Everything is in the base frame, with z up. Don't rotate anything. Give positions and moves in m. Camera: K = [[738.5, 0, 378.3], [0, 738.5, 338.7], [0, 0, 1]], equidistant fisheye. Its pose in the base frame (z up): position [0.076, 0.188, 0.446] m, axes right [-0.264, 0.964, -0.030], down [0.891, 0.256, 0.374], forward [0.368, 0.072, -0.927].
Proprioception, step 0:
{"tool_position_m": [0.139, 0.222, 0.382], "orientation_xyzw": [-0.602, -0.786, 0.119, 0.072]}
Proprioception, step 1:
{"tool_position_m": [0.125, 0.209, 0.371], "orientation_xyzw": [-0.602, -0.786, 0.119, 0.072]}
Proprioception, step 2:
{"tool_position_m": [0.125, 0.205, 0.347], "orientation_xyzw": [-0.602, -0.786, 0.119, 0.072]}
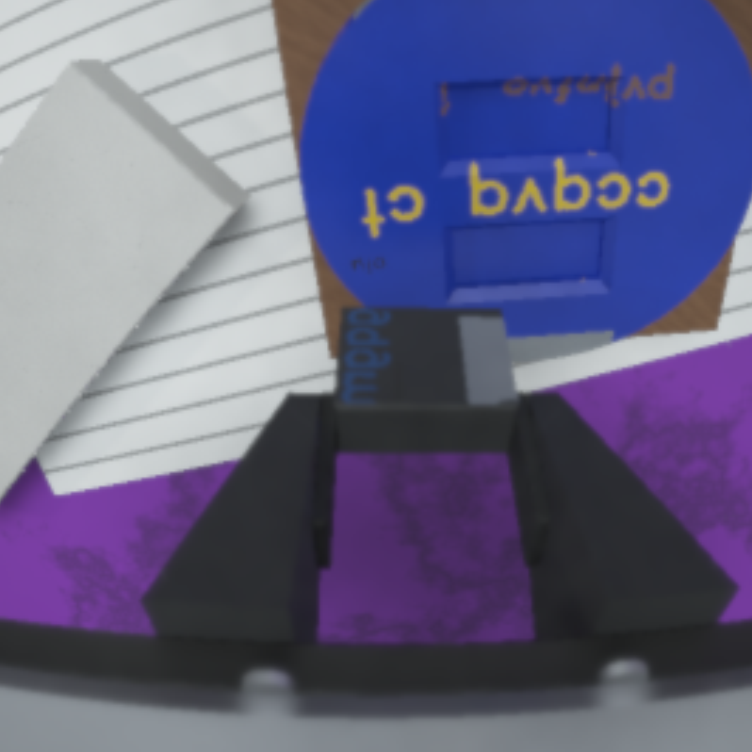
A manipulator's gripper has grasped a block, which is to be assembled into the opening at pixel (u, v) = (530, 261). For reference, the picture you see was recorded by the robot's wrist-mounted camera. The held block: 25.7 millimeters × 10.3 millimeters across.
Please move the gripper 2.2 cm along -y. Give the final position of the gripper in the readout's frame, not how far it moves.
[0.125, 0.183, 0.347]
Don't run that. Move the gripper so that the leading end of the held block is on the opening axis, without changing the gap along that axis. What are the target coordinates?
[0.118, 0.225, 0.347]
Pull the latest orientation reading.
[-0.602, -0.786, 0.119, 0.072]
